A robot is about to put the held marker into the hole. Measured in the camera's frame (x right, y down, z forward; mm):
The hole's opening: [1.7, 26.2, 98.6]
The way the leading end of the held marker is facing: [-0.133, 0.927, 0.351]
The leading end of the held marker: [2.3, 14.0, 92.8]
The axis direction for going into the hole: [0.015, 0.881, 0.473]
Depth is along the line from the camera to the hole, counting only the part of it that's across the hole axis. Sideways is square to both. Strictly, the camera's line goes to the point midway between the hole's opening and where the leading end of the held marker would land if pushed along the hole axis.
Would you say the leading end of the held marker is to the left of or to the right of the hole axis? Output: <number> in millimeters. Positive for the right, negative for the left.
0.8
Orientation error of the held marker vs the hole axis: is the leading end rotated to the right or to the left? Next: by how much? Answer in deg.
Left, 8 deg
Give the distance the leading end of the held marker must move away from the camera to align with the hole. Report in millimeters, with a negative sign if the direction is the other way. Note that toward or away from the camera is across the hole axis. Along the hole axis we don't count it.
-0.7
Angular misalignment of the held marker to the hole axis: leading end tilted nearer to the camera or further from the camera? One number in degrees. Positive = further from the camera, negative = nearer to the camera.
-8
